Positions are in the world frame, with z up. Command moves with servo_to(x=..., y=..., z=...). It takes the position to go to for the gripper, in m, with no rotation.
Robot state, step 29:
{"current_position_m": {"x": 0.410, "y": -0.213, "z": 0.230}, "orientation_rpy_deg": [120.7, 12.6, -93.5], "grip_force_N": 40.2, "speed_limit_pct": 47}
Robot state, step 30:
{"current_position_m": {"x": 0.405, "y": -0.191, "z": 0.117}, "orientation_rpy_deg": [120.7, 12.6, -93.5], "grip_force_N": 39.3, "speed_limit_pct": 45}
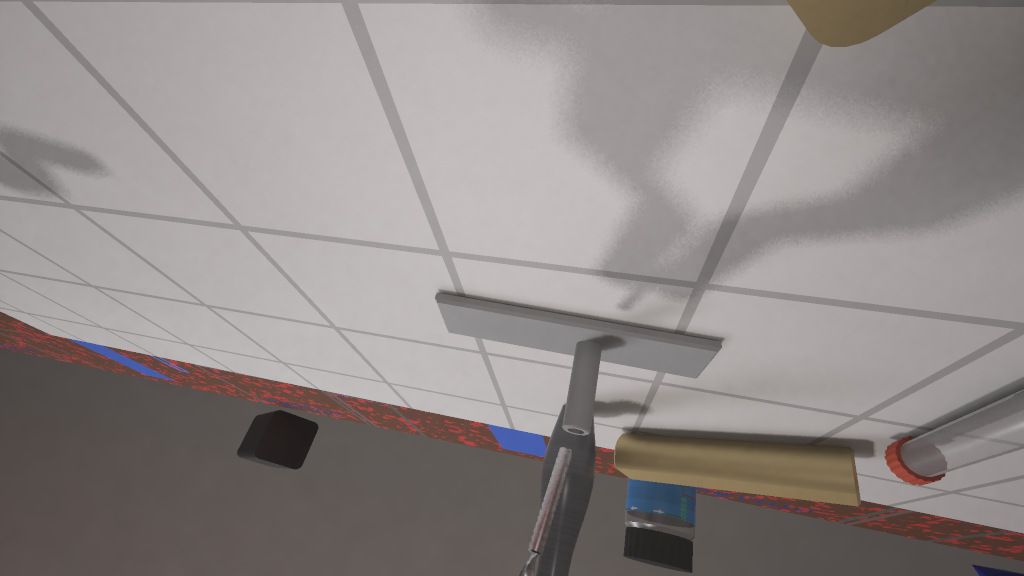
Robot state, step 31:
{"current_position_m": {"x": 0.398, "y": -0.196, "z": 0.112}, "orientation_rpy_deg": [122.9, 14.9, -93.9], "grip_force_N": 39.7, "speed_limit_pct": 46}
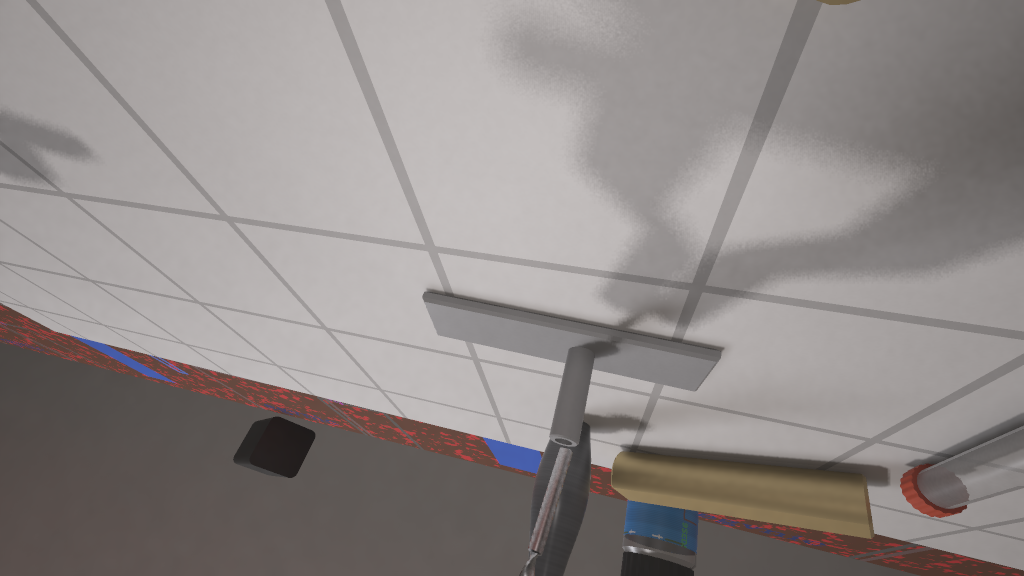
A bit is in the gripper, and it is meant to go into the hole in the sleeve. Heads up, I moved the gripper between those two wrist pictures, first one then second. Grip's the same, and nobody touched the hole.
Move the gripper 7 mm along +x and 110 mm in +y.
servo_to(x=0.405, y=-0.086, z=0.112)
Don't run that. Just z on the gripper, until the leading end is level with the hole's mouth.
servo_to(x=0.398, y=-0.196, z=0.109)
